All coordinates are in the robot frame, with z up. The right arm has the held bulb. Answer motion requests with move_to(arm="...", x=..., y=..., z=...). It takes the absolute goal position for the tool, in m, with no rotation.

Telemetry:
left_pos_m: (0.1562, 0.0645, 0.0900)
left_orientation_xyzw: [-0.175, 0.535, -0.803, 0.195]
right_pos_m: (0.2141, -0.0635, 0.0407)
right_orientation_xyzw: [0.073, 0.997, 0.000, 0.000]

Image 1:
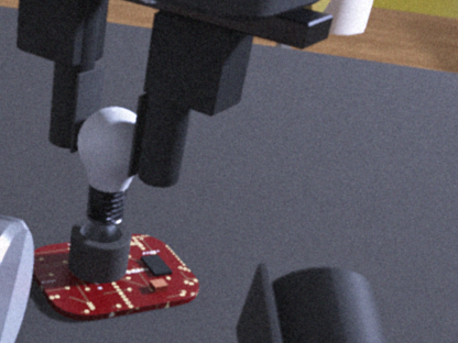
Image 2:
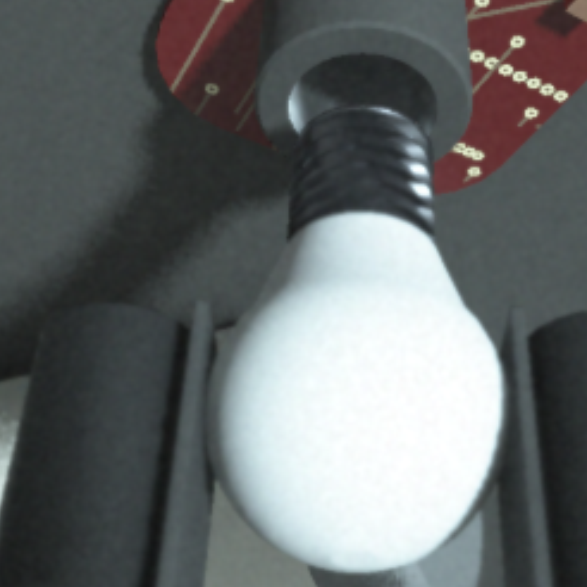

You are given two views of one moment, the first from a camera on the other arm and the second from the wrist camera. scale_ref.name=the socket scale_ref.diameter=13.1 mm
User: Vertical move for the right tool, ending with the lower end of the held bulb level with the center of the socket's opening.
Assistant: move_to(arm="right", x=0.2141, y=-0.0635, z=0.0353)
